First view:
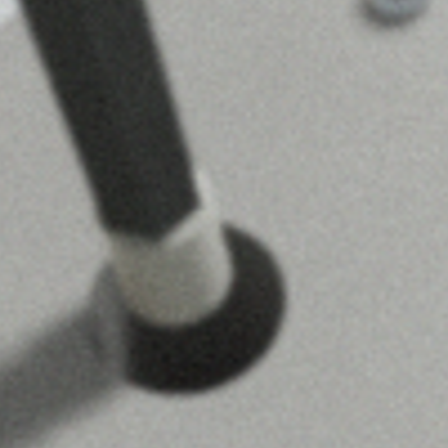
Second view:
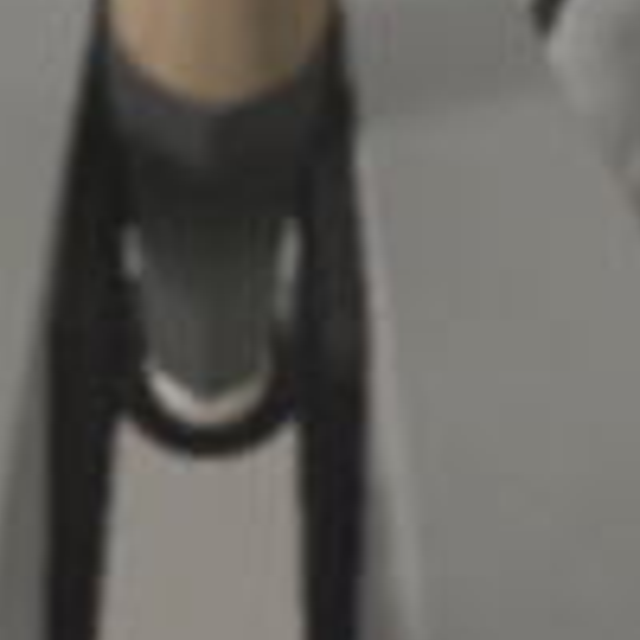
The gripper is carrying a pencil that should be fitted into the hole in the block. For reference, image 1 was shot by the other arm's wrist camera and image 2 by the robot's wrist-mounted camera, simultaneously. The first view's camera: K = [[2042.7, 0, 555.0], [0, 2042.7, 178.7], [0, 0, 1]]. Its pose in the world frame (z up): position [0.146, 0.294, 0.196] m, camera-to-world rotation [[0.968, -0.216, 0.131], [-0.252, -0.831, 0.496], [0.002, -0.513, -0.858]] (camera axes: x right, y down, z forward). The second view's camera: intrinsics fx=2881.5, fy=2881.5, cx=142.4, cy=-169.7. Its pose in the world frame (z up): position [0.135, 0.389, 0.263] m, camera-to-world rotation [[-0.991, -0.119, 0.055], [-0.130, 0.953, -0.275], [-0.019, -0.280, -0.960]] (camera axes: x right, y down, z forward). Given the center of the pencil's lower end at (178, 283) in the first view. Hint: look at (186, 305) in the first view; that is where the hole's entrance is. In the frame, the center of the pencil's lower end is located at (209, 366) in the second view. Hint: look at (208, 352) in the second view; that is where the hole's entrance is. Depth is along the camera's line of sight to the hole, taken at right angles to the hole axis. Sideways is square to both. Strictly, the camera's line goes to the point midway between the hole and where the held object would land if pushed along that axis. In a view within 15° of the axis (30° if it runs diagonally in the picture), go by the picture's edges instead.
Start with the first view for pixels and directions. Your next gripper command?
It's lined up and straight, so slide it straight in.
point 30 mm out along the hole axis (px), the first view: (112, 82)
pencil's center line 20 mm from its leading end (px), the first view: (131, 141)
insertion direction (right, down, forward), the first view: [0.00, 0.51, 0.86]
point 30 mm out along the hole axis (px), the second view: (210, 298)
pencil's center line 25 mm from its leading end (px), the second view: (210, 323)
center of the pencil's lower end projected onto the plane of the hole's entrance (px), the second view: (209, 368)
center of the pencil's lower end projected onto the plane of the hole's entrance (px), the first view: (182, 293)
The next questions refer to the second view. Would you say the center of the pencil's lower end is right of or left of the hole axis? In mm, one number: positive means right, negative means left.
0.0
